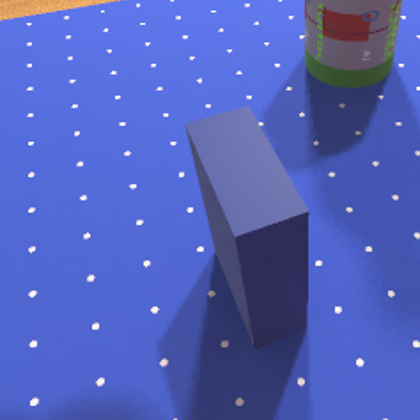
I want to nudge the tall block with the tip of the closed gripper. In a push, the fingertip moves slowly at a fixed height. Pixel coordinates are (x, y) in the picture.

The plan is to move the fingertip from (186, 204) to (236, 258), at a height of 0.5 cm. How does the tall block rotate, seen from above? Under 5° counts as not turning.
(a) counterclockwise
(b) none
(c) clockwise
b
